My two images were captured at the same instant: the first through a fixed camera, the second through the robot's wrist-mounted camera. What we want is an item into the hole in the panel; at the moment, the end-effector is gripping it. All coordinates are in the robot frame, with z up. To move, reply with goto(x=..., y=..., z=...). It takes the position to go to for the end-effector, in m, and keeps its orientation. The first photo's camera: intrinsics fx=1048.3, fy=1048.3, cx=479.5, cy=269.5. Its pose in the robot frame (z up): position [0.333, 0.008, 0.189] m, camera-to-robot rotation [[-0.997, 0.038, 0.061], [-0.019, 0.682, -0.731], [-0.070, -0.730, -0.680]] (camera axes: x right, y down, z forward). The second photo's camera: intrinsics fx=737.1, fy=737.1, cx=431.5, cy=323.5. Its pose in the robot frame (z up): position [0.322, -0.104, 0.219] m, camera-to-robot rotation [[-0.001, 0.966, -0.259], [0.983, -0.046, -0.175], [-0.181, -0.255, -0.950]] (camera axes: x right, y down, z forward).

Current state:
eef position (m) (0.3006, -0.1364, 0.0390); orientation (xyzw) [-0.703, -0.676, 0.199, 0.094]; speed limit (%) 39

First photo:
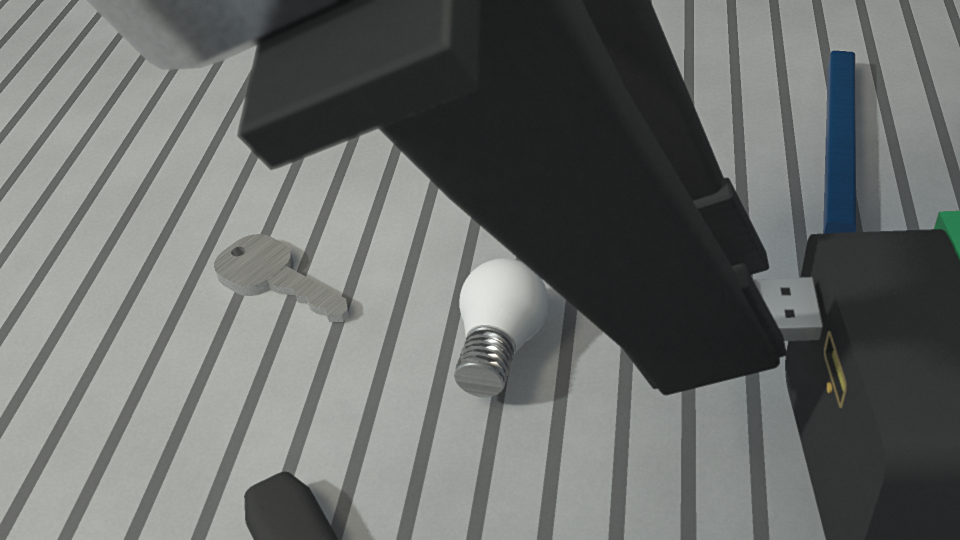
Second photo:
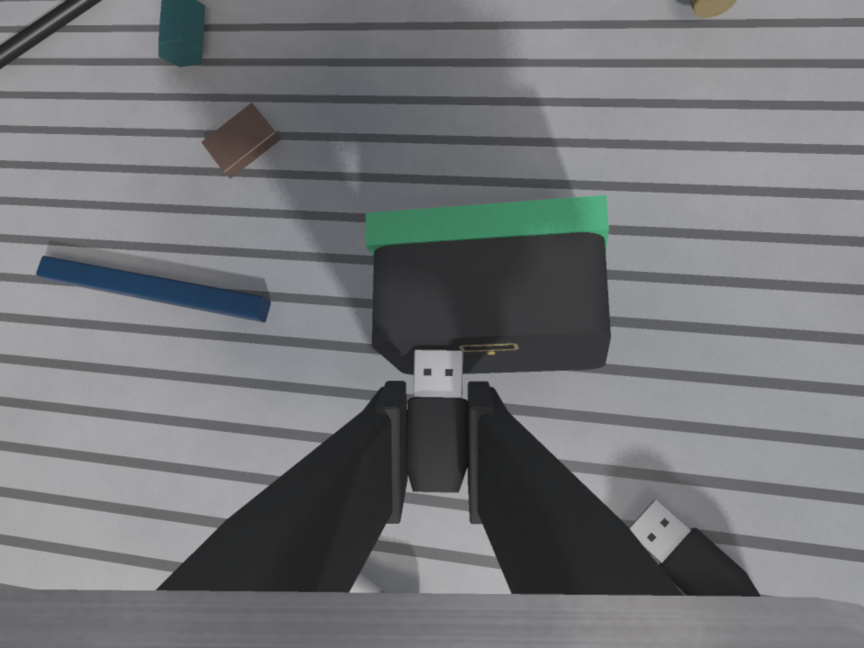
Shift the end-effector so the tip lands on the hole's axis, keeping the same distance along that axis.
goto(x=0.3006, y=-0.1242, z=0.0351)
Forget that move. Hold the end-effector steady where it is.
goto(x=0.3006, y=-0.1364, z=0.0390)
